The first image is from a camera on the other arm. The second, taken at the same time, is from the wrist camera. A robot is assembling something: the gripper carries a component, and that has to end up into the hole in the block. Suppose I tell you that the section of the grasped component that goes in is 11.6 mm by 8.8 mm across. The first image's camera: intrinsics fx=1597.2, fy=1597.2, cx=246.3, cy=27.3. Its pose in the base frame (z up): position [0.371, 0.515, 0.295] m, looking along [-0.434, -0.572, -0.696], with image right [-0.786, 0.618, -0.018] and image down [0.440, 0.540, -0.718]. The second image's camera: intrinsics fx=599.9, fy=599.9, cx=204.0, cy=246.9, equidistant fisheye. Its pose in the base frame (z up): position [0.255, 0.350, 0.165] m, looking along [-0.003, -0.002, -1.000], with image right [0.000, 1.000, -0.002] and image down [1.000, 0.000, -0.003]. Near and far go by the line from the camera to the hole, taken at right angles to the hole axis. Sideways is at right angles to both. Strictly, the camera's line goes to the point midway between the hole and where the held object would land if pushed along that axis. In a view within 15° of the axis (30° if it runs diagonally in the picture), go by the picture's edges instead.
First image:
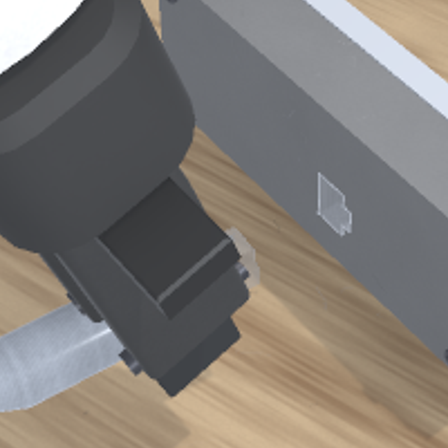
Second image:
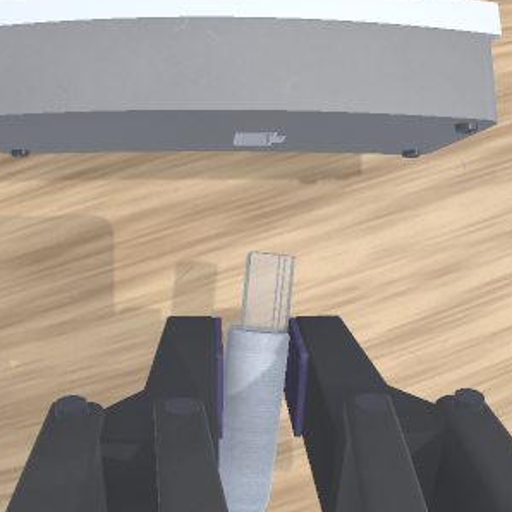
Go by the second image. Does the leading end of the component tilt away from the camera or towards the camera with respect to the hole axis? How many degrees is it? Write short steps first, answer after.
If it were straight, the component would be seen about 90° from end-on
It's seen about 89° from end-on
Its tail end leans 90 - 89 = 1° towards the camera, so its leading end points away from the camera
=> away, 1°
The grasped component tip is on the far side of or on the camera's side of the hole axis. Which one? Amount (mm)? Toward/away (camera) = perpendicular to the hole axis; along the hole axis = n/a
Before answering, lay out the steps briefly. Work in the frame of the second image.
The second image: leading end at (266,253), hole at (253,139)
The first image: leading end at (245,256), hole at (330,204)
Let g be the gap along the axis, d the offset away from the second image's camera, and s the offset to the right in the second image
s ≈ 2.3 mm
In the second image it looks 22.4 mm out along the axis: 0.98 g + 0.18 d = 22.4
In the first image it looks -0.5 mm across the axis (down is positive): 0.6 d + 0.8 s = -0.5
Solving: g = 23.6 mm, d = -3.9 mm
=> camera's side, 3.9 mm
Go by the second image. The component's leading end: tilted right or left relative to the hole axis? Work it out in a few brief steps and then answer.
Leading end at (266,253)
50 mm back along its center line: (239,494)
If it were straight, that would be at (262,492)
The difference has a component of 23.1 px left
At about 4.81 px/mm, that's 23.1 / 4.81 = 4.8 mm
Its tail end leans asin(4.8 / 50) = 6° that way, so its leading end points right
=> right
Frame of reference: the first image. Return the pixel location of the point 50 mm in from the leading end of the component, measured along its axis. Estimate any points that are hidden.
(13,373)
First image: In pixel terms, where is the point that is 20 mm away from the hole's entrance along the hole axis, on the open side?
(253,254)
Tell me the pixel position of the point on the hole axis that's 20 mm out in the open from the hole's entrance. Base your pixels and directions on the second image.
(254,235)
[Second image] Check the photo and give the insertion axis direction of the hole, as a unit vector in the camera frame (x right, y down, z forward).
[0.00, -1.00, 0.00]
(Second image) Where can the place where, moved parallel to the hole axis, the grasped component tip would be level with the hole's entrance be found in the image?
(265,135)
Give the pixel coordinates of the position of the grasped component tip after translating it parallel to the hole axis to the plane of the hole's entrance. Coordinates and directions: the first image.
(337,197)
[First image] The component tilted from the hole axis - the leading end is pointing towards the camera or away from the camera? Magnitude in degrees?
towards, 2°
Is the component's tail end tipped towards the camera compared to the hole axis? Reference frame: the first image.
no
